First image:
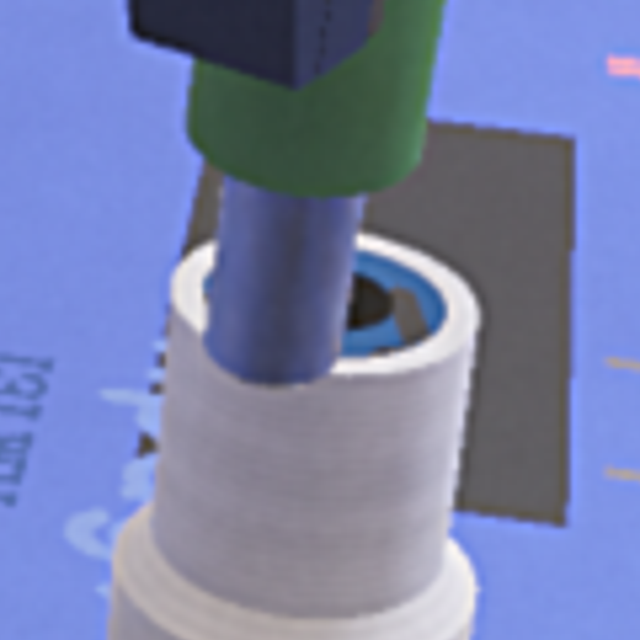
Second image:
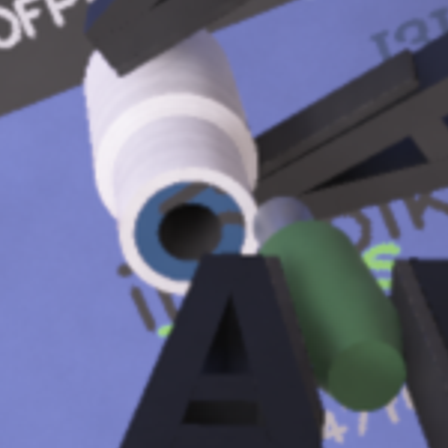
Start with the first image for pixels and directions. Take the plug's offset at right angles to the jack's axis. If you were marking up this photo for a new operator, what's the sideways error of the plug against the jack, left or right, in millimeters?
Left, 2 mm
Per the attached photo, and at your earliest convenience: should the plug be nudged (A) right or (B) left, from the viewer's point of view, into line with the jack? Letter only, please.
A
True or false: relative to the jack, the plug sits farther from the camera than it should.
False
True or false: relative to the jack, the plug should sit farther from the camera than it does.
True
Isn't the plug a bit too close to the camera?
Yes
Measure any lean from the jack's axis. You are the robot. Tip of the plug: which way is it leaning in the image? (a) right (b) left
b
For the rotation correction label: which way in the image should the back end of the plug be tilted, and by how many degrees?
Left, 2°
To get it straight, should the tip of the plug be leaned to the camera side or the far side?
Lean it 6° to the camera side.
